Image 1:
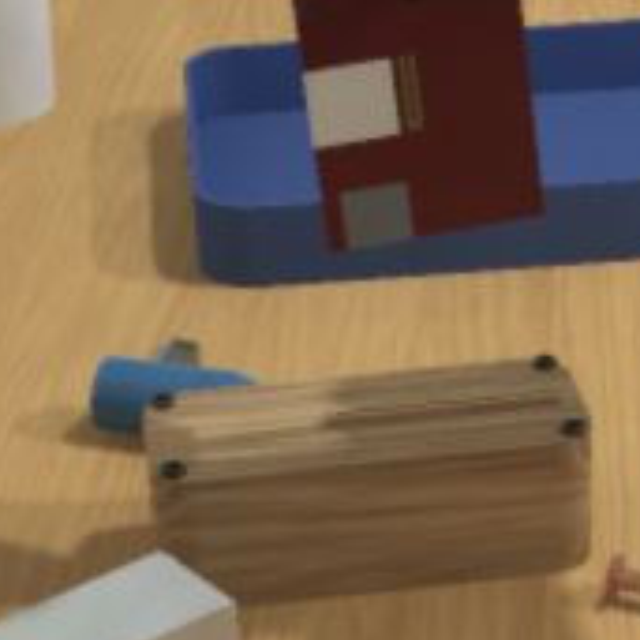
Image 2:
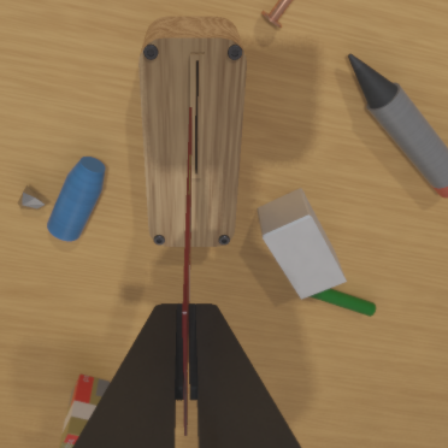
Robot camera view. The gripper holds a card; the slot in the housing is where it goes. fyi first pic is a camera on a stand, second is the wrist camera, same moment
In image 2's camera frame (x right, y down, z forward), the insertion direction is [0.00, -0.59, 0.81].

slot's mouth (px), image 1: (444, 401)
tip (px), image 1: (437, 234)
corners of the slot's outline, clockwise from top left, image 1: (341, 411), (545, 390), (546, 392), (341, 413)
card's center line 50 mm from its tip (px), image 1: (413, 44)
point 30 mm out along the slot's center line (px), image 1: (441, 294)
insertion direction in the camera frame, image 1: [0.03, 0.92, 0.40]
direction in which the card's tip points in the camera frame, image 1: [0.12, 0.91, 0.40]
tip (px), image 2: (190, 172)
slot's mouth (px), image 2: (196, 121)
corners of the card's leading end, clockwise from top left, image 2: (189, 110), (192, 110), (191, 224), (189, 224)
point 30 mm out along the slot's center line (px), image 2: (197, 153)
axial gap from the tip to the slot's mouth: 45 mm
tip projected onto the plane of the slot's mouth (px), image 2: (190, 122)
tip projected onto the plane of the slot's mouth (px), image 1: (441, 396)
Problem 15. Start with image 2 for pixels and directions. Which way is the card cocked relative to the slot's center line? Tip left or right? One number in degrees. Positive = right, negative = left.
1
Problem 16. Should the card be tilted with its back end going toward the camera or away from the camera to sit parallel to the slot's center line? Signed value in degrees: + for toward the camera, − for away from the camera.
5
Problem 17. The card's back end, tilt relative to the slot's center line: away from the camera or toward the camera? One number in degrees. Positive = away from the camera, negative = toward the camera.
5
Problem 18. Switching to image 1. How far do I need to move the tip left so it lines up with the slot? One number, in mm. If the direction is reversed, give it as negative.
-1
